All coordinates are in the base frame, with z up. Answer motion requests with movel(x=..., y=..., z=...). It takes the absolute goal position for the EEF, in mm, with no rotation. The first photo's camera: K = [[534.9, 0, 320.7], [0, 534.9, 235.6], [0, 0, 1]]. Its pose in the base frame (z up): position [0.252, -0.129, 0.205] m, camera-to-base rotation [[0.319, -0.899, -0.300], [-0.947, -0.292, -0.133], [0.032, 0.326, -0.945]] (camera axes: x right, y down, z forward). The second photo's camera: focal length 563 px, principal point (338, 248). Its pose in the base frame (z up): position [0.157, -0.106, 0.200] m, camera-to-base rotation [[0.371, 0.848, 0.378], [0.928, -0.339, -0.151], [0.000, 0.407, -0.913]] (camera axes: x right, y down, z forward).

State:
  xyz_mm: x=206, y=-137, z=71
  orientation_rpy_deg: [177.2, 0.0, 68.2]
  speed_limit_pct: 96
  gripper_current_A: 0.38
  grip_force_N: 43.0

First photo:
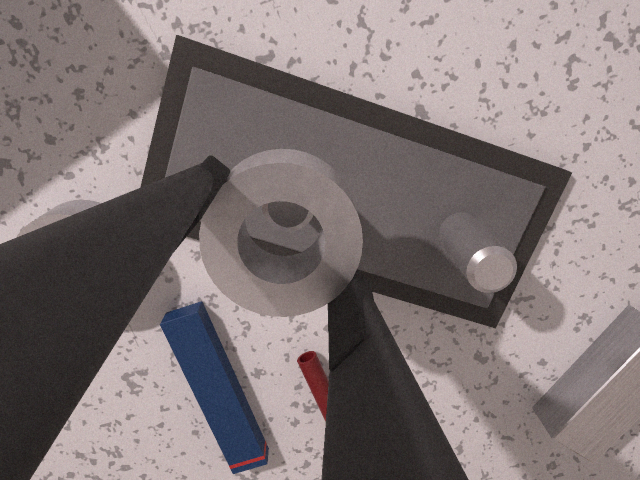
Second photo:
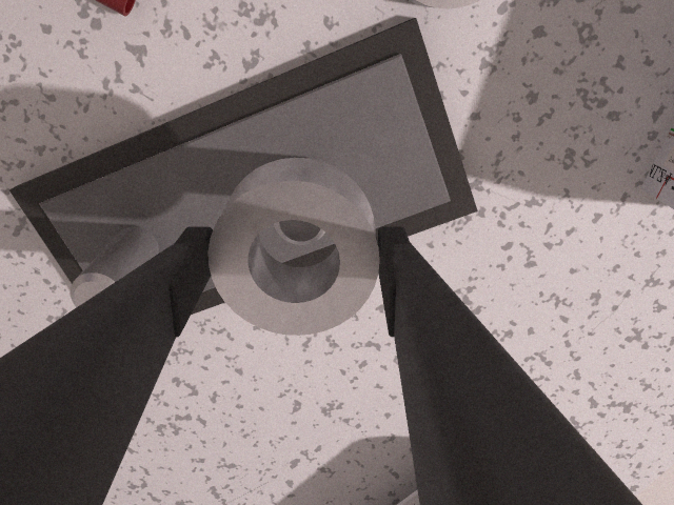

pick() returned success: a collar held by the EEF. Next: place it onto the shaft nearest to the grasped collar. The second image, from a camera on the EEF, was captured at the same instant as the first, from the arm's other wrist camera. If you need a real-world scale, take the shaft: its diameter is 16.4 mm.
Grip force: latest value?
43.0 N
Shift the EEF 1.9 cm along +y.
movel(x=206, y=-118, z=71)
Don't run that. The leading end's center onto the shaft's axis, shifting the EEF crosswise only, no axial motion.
movel(x=207, y=-138, z=71)
